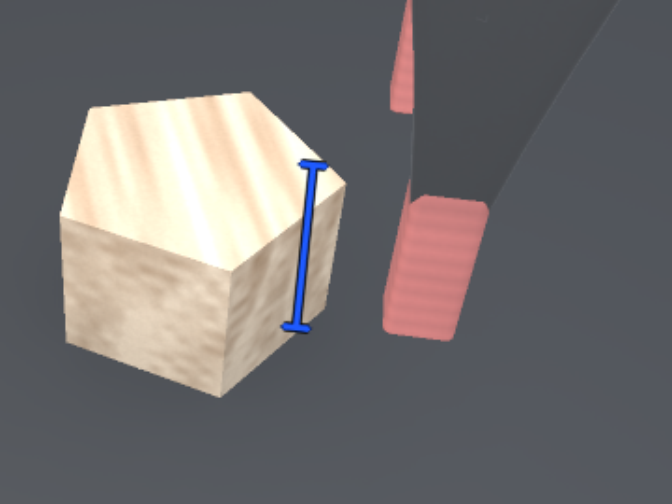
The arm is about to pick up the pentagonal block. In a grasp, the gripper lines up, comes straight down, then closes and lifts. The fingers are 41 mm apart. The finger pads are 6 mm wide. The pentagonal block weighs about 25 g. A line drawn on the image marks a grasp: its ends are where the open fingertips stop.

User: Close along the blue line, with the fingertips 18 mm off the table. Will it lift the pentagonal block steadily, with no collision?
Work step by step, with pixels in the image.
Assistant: Open fingertips: (296, 327) and (313, 165)
Way in: clear.
The fingers overlap it by 11 mm from their tips.
They meet a corner or a slope.
That's too steep for friction to hold.
Answer: No.
